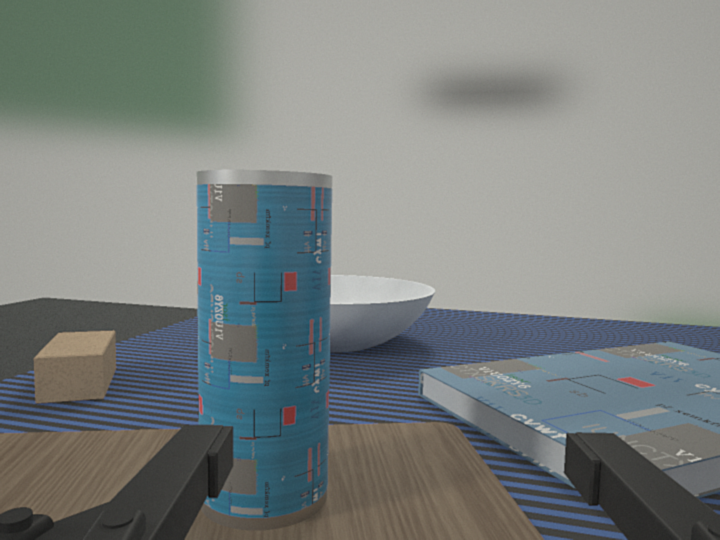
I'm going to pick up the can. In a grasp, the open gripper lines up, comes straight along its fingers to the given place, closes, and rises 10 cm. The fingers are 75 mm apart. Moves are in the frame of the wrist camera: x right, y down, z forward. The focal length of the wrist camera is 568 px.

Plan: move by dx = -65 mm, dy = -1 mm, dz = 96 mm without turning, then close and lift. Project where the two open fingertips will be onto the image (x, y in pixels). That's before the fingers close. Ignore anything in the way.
(123, 368) and (313, 372)

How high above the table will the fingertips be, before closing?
56 mm

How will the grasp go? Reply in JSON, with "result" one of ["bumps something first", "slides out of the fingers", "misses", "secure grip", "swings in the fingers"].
{"result": "bumps something first"}

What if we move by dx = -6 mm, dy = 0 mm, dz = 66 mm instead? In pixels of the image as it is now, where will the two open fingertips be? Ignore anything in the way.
(258, 386) and (477, 390)
